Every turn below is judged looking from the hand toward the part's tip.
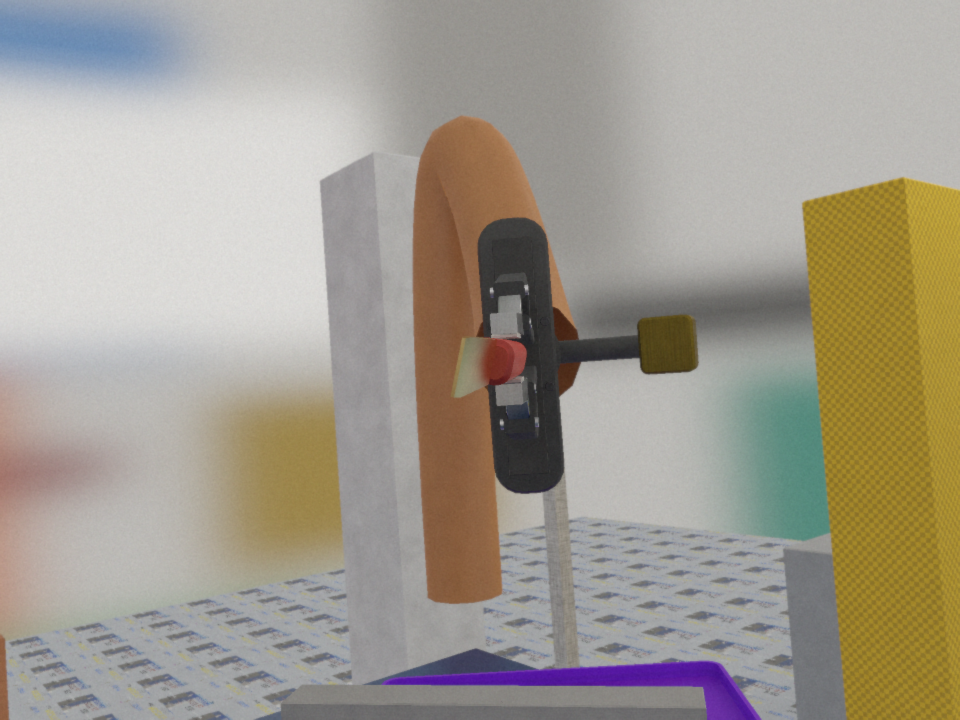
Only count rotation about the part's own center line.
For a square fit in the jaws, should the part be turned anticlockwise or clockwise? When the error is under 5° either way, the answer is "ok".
clockwise
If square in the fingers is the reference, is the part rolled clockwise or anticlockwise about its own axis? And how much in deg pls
16° anticlockwise
